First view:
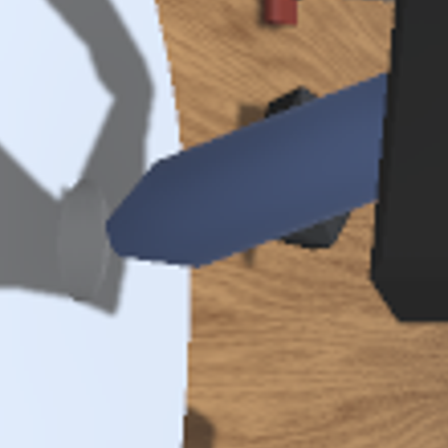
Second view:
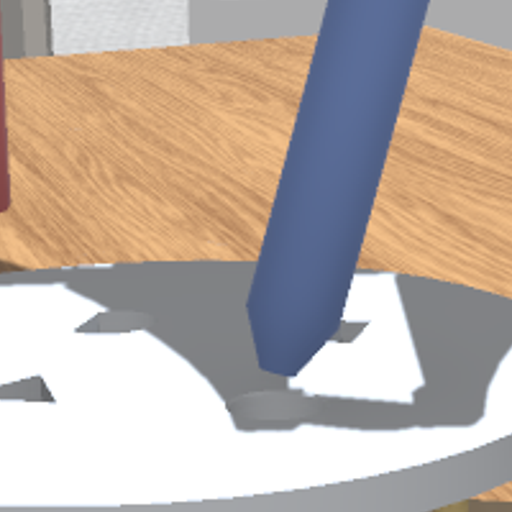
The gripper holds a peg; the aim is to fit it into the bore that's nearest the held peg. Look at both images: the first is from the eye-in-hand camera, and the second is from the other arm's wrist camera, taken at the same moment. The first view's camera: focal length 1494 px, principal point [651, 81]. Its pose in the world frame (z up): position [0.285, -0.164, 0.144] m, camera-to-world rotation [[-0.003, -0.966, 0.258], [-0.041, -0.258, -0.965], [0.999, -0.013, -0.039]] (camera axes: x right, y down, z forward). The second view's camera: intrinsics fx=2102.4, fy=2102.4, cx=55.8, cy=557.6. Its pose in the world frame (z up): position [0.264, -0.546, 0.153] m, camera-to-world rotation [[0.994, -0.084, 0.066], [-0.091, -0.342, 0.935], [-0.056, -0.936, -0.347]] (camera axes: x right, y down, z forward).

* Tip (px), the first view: [118, 237]
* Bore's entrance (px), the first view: [85, 240]
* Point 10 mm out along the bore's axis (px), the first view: [184, 239]
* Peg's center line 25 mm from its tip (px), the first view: [349, 148]
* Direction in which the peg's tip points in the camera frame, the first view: [-0.93, 0.35, 0.10]
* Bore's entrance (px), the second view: [277, 404]
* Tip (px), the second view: [277, 373]
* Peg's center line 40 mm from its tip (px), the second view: [368, 36]
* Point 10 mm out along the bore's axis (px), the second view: [275, 322]
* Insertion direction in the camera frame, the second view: [0.06, 0.94, 0.35]
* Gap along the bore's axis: 4 mm
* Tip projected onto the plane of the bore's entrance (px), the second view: [277, 402]
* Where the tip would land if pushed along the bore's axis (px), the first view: [81, 237]
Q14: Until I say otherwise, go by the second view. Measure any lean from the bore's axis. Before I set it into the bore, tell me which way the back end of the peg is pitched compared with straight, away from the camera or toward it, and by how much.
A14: Away from the camera by 12°
